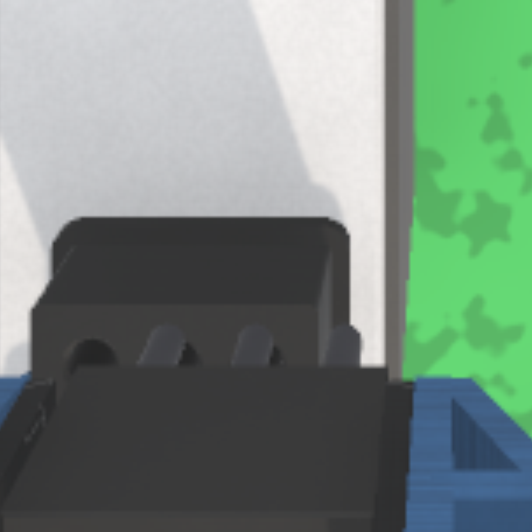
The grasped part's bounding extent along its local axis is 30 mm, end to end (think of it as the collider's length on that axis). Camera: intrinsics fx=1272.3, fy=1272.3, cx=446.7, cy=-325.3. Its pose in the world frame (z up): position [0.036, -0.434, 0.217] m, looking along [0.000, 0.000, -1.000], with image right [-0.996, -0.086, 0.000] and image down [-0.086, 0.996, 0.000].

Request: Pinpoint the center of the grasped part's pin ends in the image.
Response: (256, 341)
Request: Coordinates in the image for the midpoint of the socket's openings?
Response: (173, 365)
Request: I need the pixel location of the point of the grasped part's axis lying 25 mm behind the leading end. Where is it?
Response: (202, 527)
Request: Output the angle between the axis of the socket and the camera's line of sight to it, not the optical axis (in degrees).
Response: 30 degrees
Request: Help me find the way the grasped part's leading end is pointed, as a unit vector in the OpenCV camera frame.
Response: [0.00, 0.00, 1.00]
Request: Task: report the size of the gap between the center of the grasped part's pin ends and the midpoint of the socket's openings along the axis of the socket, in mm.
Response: 7.4 mm
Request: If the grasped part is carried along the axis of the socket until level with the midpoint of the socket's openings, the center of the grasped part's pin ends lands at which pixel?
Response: (267, 301)
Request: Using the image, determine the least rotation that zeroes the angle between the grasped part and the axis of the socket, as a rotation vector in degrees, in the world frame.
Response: [0, 0, 0]
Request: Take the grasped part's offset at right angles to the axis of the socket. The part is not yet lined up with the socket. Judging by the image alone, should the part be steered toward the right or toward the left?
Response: Toward the left
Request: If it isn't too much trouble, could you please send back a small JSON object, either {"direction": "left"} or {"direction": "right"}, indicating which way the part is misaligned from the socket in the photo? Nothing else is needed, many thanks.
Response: {"direction": "right"}
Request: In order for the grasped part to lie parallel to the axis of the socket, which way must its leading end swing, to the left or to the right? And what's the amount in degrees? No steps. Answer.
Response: 0 degrees
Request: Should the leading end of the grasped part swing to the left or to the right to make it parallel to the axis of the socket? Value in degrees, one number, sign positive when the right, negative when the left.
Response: 0
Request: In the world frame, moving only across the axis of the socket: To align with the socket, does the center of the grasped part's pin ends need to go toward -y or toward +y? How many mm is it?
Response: +y, 7.0 mm
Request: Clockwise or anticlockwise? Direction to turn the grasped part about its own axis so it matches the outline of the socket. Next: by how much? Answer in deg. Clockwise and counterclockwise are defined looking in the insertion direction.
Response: 0 degrees
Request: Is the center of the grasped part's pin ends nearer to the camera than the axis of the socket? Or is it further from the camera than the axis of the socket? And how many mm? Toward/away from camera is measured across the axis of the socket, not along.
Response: nearer, 8.8 mm
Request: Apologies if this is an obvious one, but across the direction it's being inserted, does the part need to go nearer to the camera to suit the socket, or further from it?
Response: further
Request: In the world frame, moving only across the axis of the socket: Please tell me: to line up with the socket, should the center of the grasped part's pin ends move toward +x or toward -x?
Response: +x
